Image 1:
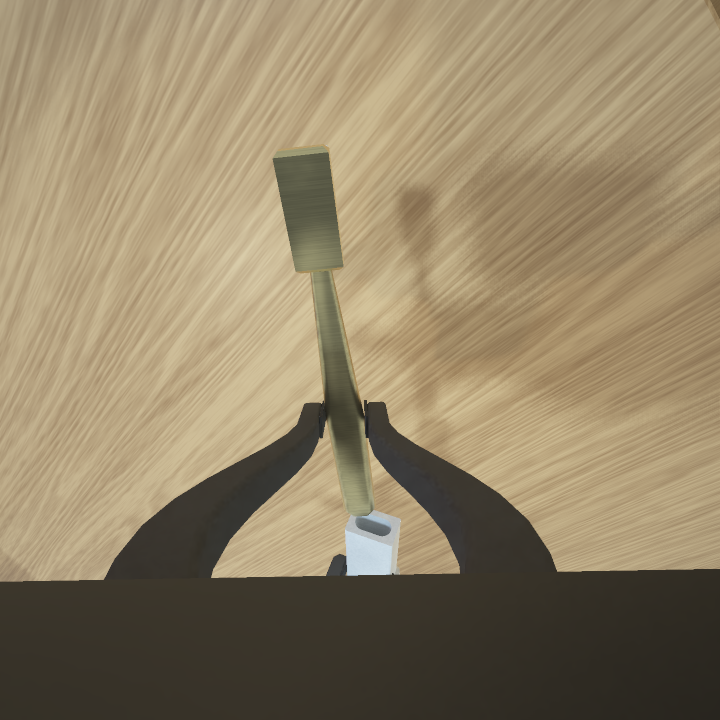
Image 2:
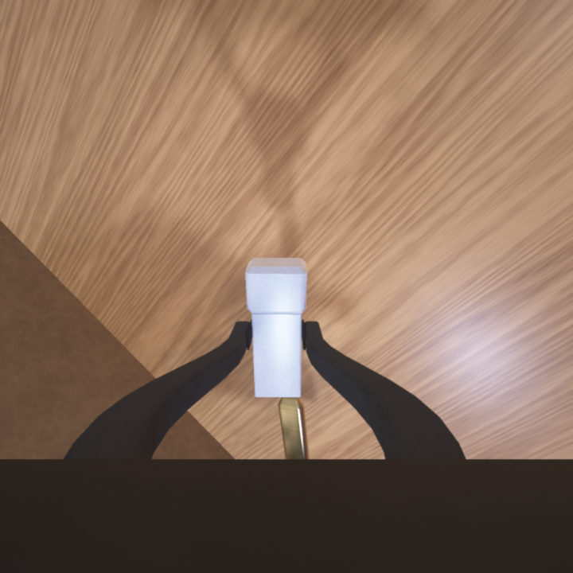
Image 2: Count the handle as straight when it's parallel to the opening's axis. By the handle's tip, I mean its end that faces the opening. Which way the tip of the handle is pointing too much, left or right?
It points too much to the left.
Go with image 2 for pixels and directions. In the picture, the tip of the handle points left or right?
left
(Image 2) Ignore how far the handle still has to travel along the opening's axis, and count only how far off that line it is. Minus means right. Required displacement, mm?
5 mm
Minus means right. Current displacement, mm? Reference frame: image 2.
-5 mm
